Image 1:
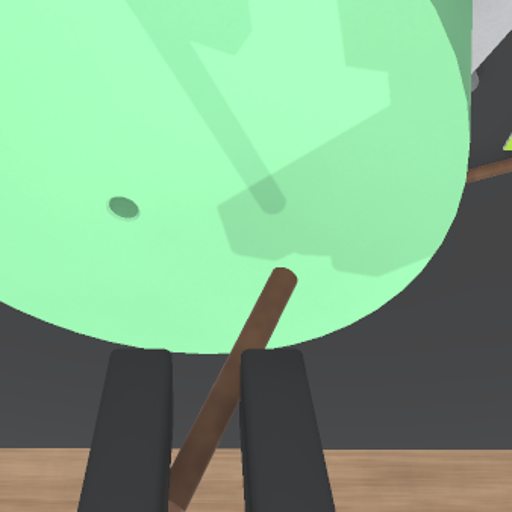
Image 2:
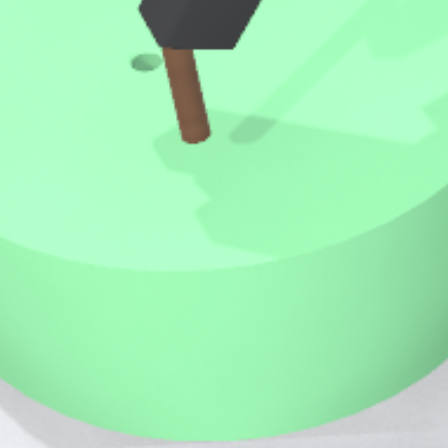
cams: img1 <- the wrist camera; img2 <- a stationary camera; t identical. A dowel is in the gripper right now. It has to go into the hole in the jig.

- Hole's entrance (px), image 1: (122, 209)
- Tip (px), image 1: (285, 275)
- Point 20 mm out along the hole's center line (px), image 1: (95, 286)
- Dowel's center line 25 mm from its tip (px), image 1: (234, 376)
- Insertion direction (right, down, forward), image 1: [0.20, -0.83, 0.53]
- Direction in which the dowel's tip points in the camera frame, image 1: [0.42, -0.77, 0.48]
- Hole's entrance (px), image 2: (146, 60)
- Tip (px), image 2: (196, 137)
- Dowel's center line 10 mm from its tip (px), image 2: (186, 89)
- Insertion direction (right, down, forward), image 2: [0.14, 0.78, 0.61]
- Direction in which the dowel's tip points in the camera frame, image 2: [0.22, 0.88, 0.42]
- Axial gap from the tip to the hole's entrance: 7.9 mm
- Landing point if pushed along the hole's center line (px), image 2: (200, 169)
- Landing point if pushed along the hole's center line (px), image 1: (290, 245)
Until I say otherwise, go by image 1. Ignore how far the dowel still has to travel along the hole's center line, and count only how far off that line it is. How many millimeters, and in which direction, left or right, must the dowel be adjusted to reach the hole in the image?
34.7 mm, left
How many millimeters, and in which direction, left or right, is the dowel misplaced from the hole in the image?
34.7 mm, right
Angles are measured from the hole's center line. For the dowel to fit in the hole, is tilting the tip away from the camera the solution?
Yes
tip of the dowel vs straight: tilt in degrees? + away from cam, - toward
-3°
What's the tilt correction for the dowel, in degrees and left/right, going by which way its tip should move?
13° left
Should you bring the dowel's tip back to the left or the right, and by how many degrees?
The left, 13°
